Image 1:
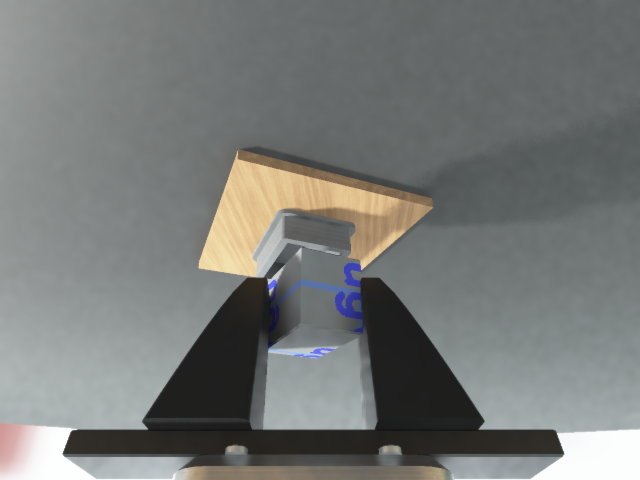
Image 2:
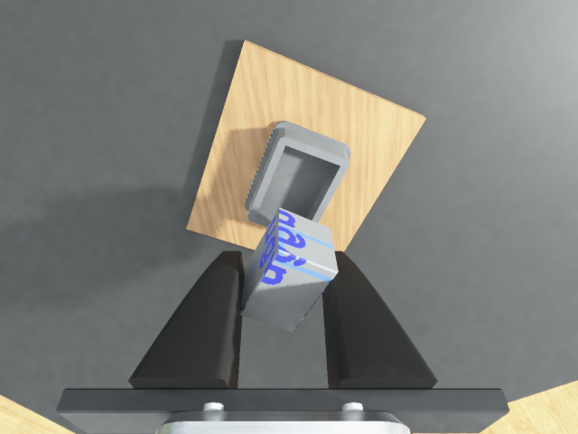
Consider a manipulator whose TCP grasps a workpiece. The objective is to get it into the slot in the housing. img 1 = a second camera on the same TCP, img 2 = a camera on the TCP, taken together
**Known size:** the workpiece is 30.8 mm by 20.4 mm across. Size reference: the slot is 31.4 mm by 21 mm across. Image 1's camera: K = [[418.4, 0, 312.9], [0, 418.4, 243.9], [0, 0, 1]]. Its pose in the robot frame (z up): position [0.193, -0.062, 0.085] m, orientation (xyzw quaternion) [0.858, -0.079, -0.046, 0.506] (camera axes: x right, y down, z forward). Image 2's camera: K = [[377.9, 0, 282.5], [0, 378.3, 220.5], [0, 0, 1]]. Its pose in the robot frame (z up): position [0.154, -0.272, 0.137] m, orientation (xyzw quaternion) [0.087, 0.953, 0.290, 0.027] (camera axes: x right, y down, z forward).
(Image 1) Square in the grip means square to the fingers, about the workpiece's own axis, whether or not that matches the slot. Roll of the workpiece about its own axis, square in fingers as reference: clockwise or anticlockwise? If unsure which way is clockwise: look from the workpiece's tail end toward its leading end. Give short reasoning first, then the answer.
Across its leading end, its midline runs from (283, 266) to (335, 277)
Square in the fingers, that would run from (281, 272) to (339, 272)
So it's rolled about 26° clockwise
So: Clockwise
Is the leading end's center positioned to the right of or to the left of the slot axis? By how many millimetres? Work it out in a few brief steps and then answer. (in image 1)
Leading end at (310, 272), slot at (300, 266)
Gap along the axis ≈ 10.8 mm
Pushed straight in, it lands at (310, 243)
Its miss has a component of 9.4 px to the right
Scale that way ≈ 2.73 px/mm
Offset = 9.4 / 2.73 = 3.4 mm
So: 3.4 mm right
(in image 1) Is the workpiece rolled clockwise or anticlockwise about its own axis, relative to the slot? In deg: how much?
4° clockwise
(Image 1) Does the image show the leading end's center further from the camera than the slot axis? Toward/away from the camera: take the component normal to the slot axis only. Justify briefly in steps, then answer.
Image 1: leading end at (310, 272), slot at (300, 266)
Image 2: leading end at (285, 248), slot at (296, 192)
Let g be the gap along the axis, d the offset away from image 1's camera, and s the offset to the right in image 1
s ≈ 3.4 mm
In image 1 it looks 1.9 mm out along the axis: 0.9 g + 0.44 d - 0.01 s = 1.9
In image 2 it looks 20.5 mm out along the axis: 0.49 g - 0.87 d - 0.08 s = 20.5
Solving: g = 10.8 mm, d = -17.8 mm
So: No
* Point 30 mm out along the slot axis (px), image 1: (299, 343)
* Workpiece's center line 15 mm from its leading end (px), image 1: (309, 315)
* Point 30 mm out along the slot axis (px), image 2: (299, 241)
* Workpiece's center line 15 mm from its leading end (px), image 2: (286, 275)
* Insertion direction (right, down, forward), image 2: [0.00, -0.56, 0.83]
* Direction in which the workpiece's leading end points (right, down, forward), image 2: [0.00, -0.56, 0.83]
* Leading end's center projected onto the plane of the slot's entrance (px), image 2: (285, 231)
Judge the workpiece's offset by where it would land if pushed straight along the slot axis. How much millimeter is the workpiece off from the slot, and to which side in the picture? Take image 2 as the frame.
4.5 mm to the left
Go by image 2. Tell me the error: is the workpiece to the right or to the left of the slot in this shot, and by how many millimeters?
To the left, 4.5 millimeters
